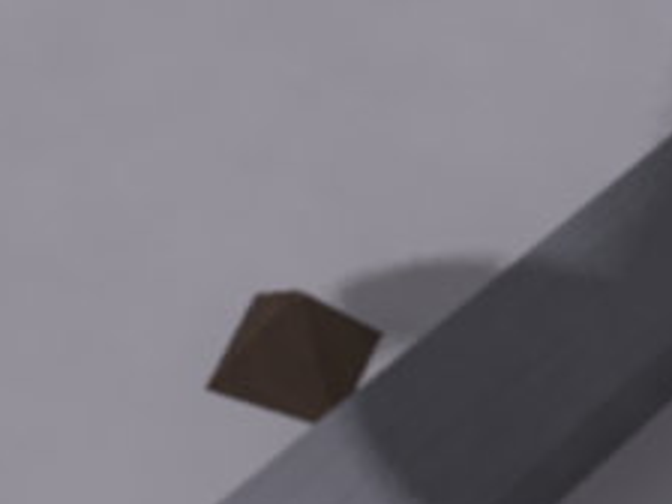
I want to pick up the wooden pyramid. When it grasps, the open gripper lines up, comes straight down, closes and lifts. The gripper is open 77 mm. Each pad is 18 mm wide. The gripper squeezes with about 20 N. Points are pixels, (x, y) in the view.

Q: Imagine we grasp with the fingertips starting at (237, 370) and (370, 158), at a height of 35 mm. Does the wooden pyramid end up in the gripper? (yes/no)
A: no
